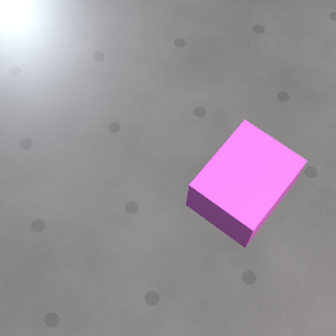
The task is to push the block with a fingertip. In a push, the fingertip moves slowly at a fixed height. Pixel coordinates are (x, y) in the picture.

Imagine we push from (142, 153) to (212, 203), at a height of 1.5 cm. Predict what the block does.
It slides, and turns counterclockwise by about 25° (seen from above).
